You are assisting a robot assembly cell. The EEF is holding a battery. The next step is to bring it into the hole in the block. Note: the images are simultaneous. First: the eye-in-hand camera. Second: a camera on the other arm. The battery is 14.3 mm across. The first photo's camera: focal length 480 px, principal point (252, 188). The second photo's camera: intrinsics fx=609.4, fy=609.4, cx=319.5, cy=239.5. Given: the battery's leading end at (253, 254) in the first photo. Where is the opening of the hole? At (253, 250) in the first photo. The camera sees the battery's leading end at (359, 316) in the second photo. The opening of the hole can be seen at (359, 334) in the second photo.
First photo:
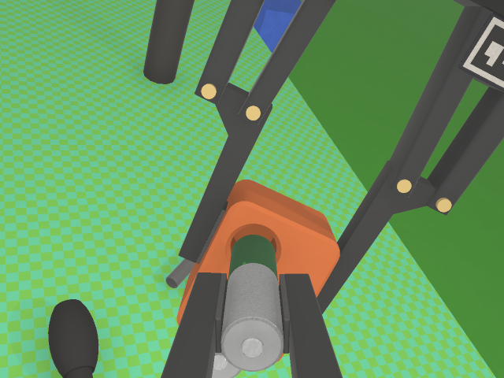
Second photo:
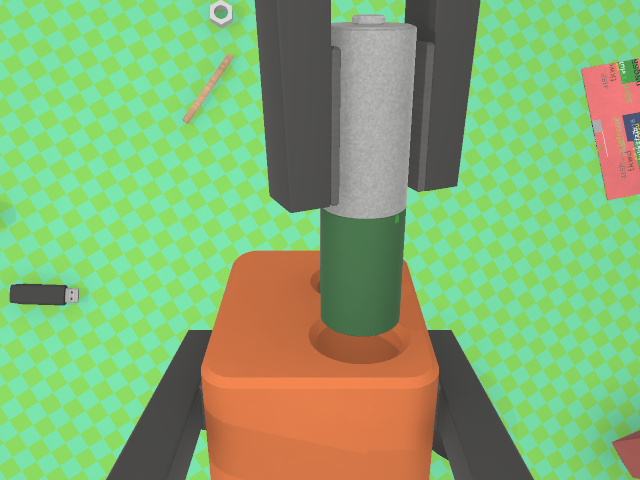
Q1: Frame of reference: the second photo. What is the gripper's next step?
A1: It's lined up and straight, so guide it straight in.
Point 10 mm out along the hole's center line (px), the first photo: (253, 262)
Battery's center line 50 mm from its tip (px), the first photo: (252, 345)
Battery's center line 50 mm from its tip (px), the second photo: (368, 24)
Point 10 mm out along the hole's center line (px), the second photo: (360, 286)
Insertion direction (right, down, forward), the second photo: [0.00, 0.92, 0.39]
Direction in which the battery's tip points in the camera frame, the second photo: [0.00, 0.92, 0.39]
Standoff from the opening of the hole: 4 mm
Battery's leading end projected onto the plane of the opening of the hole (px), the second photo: (359, 334)
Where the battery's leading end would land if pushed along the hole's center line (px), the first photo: (253, 250)
